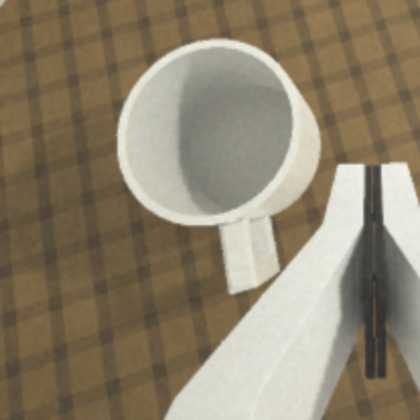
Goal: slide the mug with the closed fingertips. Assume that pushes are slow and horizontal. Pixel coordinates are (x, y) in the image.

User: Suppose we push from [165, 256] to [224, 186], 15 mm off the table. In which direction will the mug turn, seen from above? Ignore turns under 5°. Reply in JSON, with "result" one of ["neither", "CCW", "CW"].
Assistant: {"result": "neither"}
